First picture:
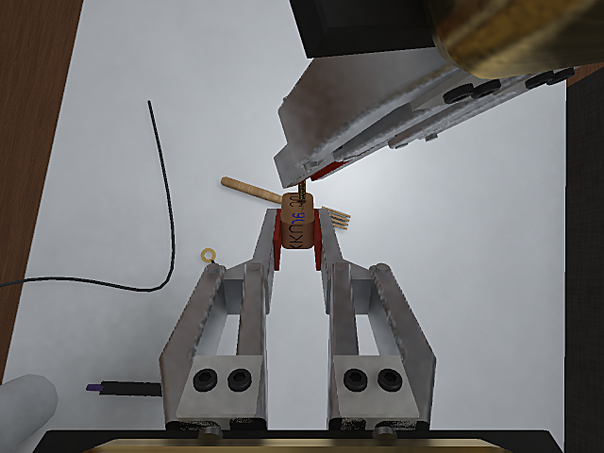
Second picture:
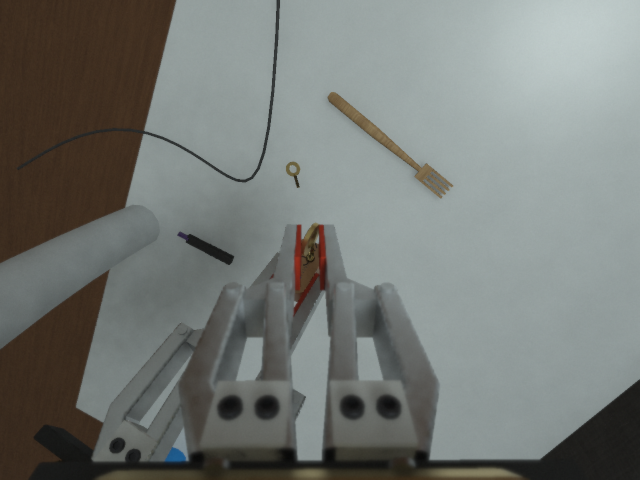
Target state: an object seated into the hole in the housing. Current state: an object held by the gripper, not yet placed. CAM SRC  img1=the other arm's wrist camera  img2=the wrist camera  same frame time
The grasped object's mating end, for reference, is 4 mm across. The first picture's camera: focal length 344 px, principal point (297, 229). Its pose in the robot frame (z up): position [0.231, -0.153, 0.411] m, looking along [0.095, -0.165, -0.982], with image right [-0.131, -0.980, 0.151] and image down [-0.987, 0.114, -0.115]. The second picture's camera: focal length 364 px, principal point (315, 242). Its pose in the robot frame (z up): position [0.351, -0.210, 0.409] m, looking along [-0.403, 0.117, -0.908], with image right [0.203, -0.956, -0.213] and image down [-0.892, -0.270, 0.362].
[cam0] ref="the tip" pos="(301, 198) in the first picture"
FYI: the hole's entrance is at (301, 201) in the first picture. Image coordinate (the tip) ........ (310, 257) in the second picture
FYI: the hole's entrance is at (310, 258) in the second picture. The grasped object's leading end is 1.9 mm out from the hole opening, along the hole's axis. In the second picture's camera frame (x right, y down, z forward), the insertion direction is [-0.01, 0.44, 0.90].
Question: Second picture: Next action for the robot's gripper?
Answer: It's lined up and straight, so slide it straight in.
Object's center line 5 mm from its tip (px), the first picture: (301, 190)
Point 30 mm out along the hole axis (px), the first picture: (301, 147)
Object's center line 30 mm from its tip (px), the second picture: (310, 231)
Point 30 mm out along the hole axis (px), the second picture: (310, 233)
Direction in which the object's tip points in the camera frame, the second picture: [-0.01, 0.44, 0.90]
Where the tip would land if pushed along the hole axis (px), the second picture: (310, 258)
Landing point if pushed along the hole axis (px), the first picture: (301, 201)
